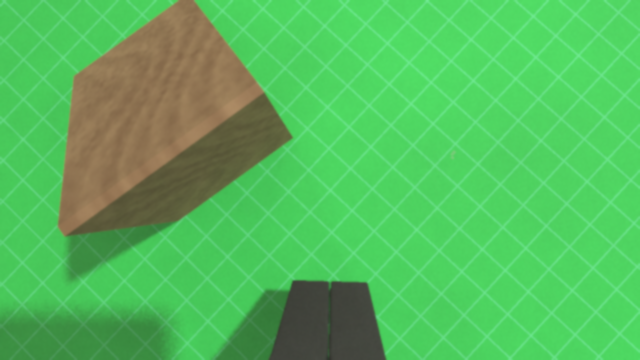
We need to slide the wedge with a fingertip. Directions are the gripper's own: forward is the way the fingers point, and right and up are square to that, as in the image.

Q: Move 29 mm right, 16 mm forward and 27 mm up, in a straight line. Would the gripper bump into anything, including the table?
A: No.
